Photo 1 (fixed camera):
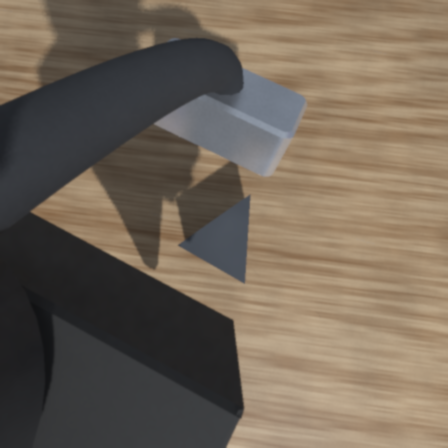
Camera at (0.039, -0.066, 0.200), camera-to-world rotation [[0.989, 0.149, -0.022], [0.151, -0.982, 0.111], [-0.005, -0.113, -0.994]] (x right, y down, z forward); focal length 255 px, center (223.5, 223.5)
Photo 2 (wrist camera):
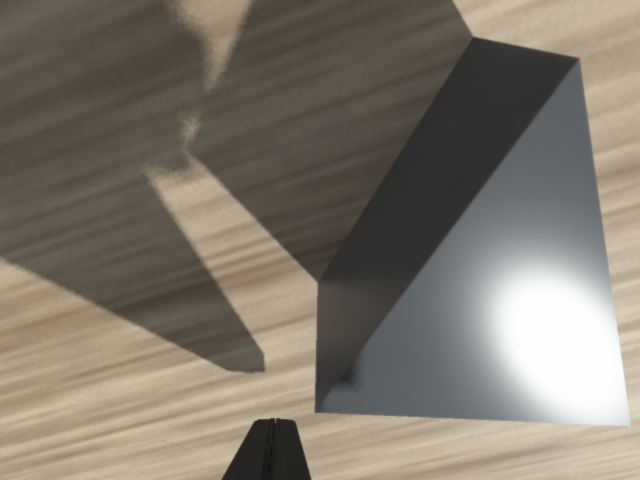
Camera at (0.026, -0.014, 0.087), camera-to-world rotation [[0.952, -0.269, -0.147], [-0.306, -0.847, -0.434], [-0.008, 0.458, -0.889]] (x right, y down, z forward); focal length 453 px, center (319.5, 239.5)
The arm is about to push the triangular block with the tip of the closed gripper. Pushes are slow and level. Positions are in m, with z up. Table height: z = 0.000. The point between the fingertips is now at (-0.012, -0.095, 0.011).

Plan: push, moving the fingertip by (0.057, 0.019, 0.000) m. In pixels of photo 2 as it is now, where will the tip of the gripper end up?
(507, 303)

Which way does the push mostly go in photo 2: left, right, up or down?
right

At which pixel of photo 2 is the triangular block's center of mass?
(463, 262)

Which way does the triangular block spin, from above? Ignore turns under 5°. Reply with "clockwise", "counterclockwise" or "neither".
counterclockwise
